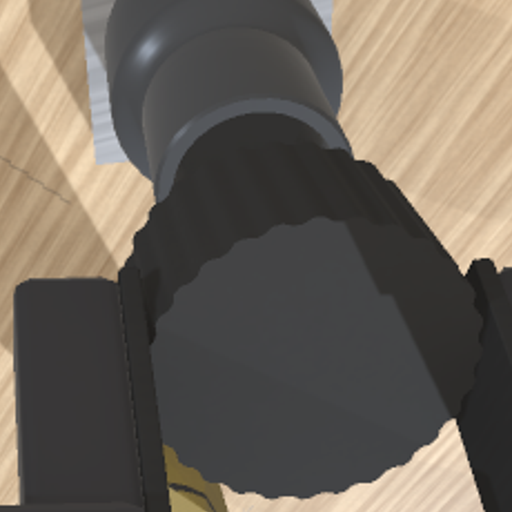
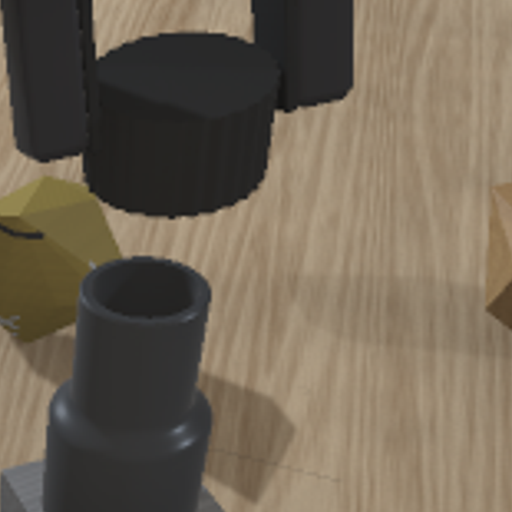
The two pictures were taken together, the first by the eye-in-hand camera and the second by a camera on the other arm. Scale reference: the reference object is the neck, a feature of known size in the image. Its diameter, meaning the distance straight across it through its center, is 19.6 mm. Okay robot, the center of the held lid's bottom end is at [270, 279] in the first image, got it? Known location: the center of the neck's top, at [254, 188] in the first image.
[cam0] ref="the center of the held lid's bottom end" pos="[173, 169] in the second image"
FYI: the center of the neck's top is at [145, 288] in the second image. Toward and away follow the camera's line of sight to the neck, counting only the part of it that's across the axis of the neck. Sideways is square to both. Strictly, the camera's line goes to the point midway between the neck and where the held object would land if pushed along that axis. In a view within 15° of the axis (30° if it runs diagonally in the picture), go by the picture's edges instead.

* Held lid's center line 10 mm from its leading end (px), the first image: [299, 342]
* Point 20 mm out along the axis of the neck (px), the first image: [289, 294]
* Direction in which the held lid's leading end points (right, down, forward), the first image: [-0.01, -0.52, 0.85]
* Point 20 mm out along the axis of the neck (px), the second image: [160, 163]
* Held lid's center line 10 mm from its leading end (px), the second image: [178, 101]
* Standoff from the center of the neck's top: 19.3 mm
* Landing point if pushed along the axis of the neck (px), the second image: [157, 290]
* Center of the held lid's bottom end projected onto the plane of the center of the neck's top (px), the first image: [239, 178]
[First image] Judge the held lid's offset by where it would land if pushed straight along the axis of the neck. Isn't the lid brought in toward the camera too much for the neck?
Yes
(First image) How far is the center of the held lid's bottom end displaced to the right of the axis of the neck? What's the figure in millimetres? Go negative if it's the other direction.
-1.1
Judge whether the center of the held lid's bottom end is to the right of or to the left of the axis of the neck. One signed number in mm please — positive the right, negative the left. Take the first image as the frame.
-1.1
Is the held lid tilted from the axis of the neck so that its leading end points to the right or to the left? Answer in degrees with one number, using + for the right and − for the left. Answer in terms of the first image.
-4.1
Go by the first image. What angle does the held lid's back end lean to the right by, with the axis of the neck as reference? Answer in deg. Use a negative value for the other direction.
4.1
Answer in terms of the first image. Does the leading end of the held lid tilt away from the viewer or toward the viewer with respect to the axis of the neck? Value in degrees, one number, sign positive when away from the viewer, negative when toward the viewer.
0.6
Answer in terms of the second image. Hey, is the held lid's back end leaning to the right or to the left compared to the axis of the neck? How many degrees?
Left, 2.6°
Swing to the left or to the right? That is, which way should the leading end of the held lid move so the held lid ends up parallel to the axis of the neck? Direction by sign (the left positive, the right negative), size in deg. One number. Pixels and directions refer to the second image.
2.6
